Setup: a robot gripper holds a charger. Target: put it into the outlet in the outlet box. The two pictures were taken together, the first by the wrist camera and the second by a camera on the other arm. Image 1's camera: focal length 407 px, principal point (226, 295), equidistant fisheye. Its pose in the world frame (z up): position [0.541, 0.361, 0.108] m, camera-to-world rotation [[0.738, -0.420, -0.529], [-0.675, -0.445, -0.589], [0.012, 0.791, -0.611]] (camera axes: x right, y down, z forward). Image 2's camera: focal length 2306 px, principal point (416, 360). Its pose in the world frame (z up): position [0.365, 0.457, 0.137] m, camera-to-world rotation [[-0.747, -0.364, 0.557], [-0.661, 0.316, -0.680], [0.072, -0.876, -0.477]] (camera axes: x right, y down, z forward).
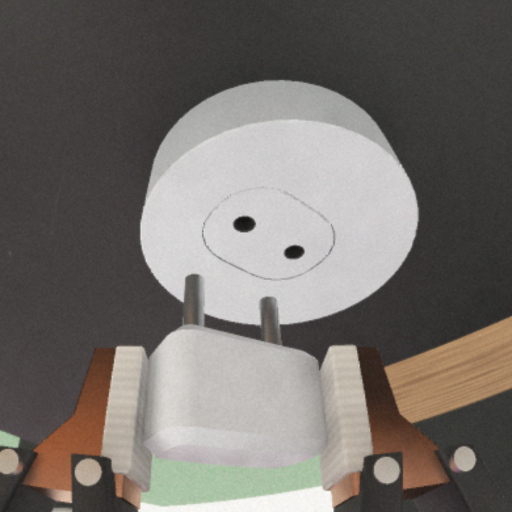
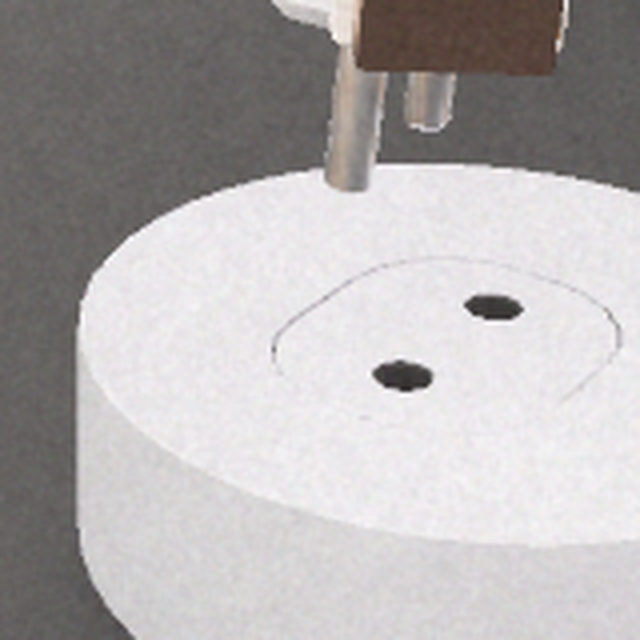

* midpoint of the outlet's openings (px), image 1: (270, 238)
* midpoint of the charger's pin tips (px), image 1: (232, 289)
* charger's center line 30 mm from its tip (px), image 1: (236, 417)
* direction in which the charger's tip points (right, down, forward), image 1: [-0.02, -0.83, 0.56]
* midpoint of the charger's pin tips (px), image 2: (387, 154)
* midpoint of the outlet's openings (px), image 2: (449, 340)
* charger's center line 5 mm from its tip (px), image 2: (394, 104)
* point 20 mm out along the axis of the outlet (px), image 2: (465, 163)
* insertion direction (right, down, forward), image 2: [-0.07, 0.88, 0.48]
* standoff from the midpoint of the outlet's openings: 26 mm
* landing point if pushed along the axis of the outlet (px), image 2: (370, 393)
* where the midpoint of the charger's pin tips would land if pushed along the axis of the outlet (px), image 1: (230, 214)

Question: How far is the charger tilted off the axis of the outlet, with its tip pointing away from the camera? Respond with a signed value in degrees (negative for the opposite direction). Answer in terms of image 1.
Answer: -3

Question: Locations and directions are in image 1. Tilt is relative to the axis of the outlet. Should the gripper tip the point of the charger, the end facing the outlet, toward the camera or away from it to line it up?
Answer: Away from it

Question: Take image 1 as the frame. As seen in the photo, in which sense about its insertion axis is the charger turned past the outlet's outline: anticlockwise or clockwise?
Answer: anticlockwise

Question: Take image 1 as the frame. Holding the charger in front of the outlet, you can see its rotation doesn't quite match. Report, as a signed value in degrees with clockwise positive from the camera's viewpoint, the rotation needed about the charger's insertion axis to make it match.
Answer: +8 degrees

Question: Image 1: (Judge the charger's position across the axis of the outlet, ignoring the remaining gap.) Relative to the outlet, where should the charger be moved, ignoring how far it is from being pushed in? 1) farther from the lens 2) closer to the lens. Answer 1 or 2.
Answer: 1

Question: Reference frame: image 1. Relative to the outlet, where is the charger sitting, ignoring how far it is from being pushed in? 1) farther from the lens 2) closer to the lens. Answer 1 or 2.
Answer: 2

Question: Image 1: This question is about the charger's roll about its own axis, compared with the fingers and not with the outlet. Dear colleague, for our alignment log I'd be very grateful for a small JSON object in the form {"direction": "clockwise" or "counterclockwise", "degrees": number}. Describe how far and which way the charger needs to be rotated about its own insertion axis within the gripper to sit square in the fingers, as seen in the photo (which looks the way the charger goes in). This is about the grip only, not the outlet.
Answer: {"direction": "counterclockwise", "degrees": 29}

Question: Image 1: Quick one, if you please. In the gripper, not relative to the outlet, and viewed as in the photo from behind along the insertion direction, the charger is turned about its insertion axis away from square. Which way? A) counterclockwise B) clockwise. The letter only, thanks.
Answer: B

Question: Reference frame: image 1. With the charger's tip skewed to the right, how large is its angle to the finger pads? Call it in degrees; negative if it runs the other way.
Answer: -1
